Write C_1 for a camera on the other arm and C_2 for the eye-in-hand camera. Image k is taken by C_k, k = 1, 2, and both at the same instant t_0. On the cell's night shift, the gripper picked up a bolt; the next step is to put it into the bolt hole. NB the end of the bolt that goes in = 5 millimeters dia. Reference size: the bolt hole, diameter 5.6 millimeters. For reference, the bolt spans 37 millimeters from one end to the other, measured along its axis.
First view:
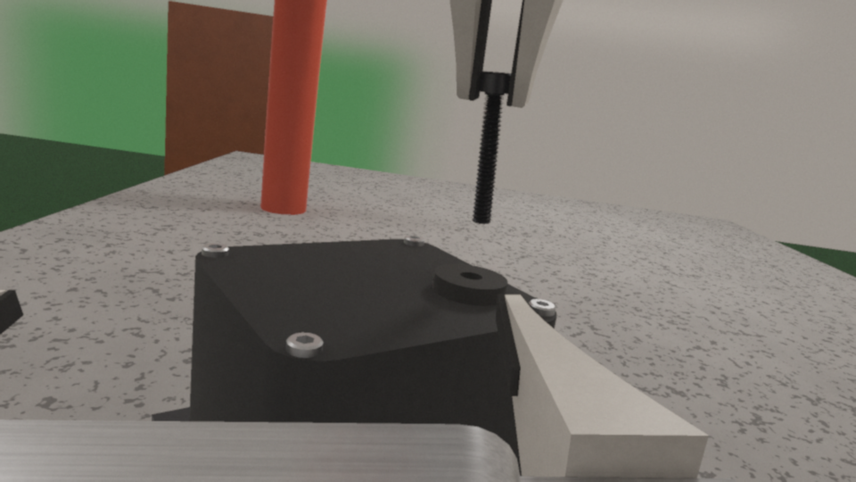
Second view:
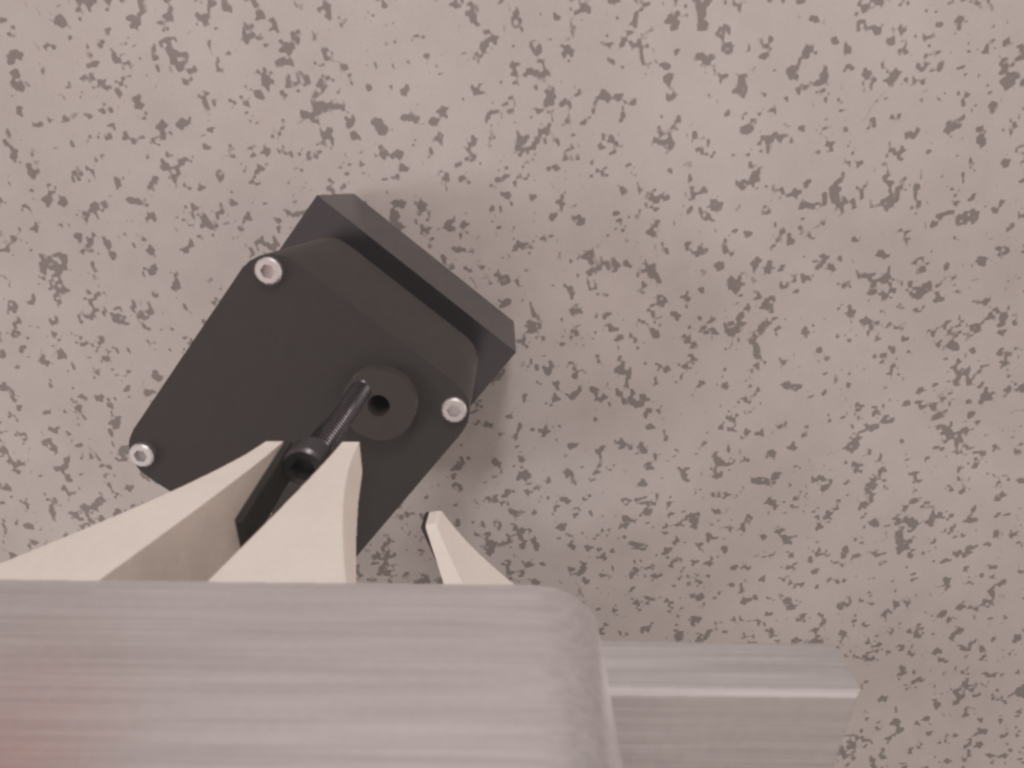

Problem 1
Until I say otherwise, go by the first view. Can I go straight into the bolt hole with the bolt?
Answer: No. Tilt the bolt's rear end 3° right and 3° away from the camera, pivoting on its tip. Move the bolt 8 mm toward the camera. Then push it straight in.
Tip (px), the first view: (481, 221)
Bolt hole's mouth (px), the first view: (471, 275)
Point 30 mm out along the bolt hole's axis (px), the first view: (491, 155)
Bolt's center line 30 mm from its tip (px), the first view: (493, 101)
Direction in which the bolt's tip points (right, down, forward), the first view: [-0.07, 0.95, 0.30]
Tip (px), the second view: (361, 389)
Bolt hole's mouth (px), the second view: (378, 405)
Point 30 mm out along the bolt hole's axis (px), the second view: (349, 455)
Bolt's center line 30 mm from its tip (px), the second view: (316, 451)
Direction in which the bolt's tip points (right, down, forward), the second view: [0.06, -0.36, 0.93]
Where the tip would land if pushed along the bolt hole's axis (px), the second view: (372, 374)
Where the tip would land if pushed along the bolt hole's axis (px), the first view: (473, 266)
